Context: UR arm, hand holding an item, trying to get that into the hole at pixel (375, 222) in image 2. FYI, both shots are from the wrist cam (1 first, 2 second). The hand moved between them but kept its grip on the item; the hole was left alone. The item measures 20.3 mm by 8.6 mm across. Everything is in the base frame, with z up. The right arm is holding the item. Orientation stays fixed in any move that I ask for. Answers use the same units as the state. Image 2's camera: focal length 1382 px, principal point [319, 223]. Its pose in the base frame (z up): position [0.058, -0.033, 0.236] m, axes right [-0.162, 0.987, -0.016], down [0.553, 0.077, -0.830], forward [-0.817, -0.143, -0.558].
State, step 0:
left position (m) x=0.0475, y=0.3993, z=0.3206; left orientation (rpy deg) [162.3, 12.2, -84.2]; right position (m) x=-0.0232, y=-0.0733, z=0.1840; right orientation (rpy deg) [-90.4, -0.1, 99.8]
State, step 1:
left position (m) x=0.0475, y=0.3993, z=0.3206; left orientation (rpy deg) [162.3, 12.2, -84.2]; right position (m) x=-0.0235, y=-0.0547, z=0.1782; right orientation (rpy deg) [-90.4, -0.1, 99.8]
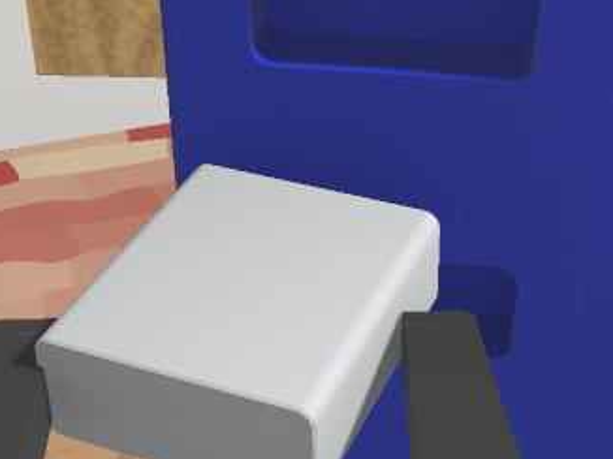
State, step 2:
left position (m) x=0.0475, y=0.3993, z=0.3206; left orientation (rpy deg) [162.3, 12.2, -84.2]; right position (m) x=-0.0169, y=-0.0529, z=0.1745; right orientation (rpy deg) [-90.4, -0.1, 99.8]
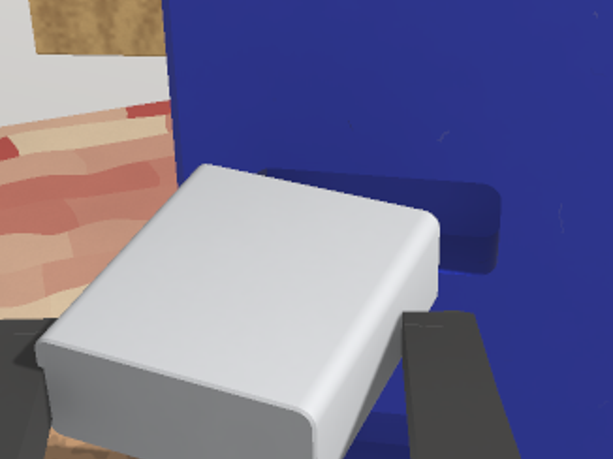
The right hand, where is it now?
x=-0.0169, y=-0.0529, z=0.1745
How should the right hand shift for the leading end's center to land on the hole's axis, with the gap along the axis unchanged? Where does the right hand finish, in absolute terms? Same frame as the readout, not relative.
x=-0.0169, y=-0.0495, z=0.1689
